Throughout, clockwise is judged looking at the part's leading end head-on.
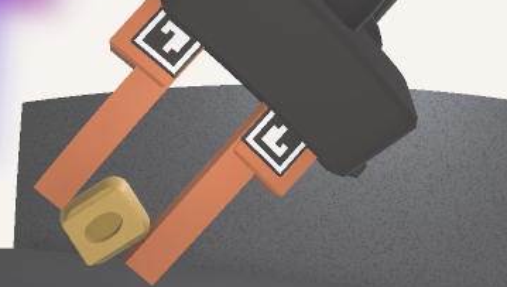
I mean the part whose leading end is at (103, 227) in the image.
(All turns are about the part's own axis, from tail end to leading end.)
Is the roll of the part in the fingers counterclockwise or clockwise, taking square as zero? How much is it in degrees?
clockwise, 17°
